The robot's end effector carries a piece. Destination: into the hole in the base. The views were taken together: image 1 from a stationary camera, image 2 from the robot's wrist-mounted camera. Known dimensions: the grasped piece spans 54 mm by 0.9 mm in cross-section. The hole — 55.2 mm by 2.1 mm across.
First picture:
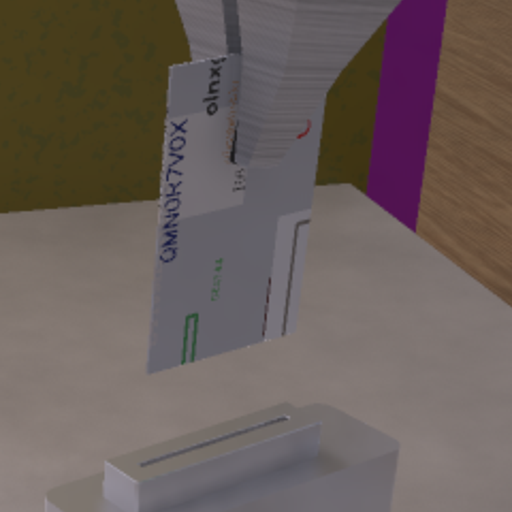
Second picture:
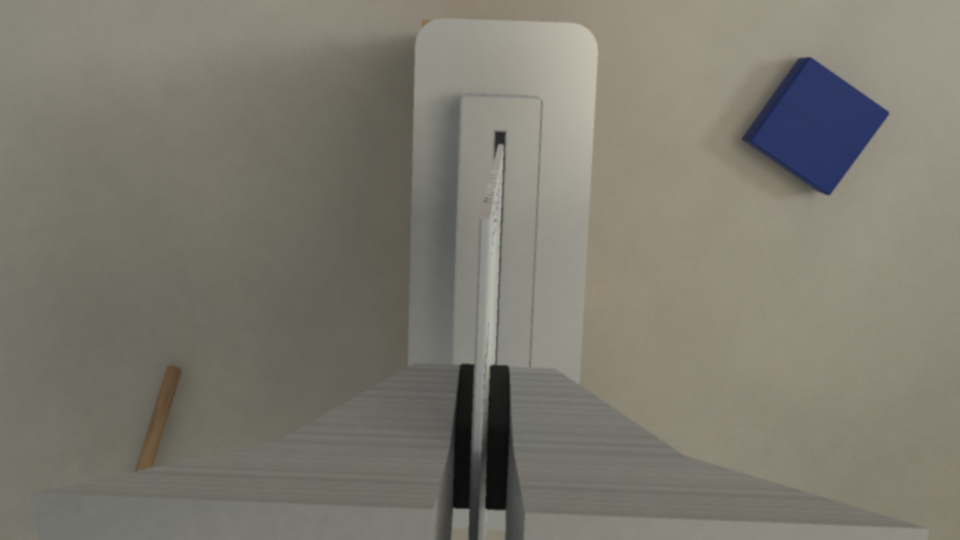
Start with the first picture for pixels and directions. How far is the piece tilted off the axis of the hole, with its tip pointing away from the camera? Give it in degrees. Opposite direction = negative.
0
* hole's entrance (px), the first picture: [215, 440]
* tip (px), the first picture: [222, 353]
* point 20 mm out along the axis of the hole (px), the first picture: [220, 378]
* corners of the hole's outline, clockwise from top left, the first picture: [138, 463], [284, 415], [288, 418], [143, 466]
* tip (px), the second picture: [495, 300]
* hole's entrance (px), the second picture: [495, 270]
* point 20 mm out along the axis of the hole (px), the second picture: [495, 290]
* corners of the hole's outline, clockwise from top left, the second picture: [495, 133], [505, 133], [495, 401], [484, 400]
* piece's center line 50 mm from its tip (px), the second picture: [486, 389]
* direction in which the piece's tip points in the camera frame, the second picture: [0.04, -0.19, 0.98]
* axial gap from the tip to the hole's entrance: 28.1 mm
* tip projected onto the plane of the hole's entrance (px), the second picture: [495, 270]
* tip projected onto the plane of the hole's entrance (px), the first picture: [215, 440]
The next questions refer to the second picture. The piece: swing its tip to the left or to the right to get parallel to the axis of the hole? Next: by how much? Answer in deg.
left, 1°
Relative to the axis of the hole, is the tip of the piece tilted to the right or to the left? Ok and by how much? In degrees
right, 1°
